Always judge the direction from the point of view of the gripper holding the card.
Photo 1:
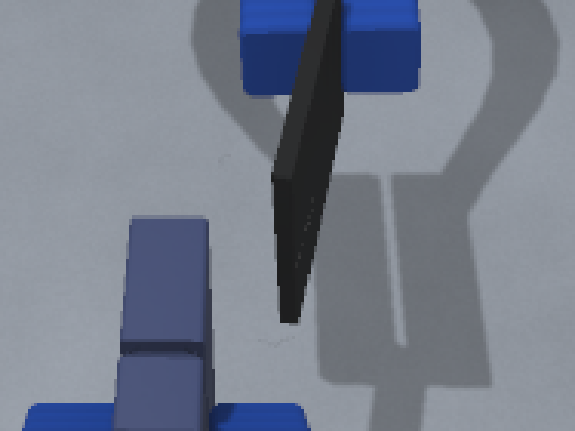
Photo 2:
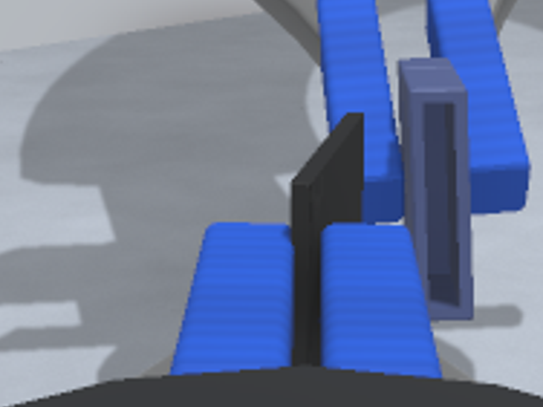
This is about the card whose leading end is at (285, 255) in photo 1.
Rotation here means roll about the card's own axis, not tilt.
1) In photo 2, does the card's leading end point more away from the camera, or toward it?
away
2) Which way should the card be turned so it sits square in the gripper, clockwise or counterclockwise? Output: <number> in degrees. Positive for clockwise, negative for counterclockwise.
0
